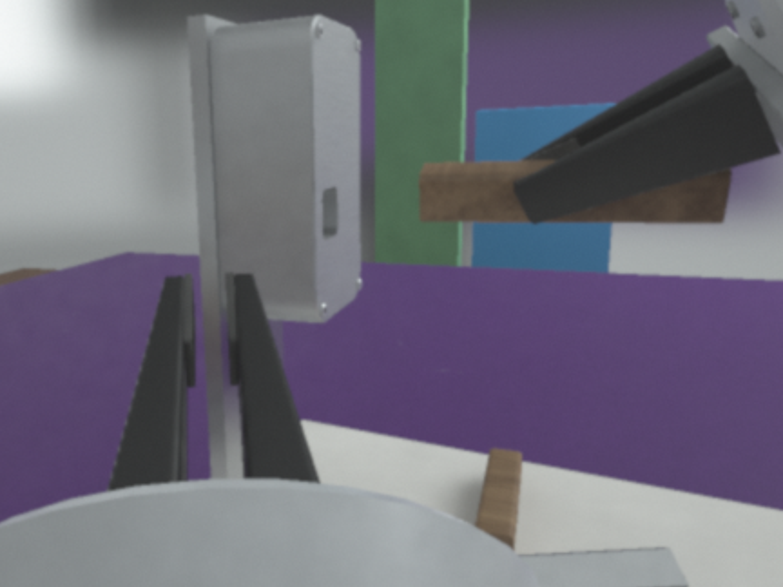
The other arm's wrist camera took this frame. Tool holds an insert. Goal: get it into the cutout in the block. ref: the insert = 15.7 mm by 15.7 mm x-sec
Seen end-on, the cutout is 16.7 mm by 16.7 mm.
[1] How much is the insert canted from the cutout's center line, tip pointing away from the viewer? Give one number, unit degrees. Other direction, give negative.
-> -3

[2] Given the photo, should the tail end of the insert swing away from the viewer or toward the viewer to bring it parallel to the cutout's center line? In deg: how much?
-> 3 degrees toward

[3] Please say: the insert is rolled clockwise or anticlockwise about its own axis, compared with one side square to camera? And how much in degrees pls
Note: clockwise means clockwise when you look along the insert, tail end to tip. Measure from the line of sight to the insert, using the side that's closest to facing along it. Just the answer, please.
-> 19 degrees anticlockwise

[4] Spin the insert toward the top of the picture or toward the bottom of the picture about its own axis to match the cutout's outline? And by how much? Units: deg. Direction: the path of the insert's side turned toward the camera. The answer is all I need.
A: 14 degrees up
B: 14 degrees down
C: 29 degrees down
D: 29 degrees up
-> A

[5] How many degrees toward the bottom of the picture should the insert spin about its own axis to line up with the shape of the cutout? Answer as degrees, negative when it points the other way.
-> -14

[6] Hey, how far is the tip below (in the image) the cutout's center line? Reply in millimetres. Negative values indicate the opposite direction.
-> -6.8

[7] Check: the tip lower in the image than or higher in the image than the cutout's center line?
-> Higher
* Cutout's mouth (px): [330, 213]
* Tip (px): [422, 192]
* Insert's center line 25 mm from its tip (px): [506, 191]
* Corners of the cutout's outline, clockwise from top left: [321, 190], [337, 186], [337, 234], [322, 241]
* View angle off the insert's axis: 82 degrees
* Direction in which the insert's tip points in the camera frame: [-0.93, -0.04, 0.36]
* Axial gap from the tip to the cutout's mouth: 30.8 mm
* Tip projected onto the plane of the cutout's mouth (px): [329, 192]
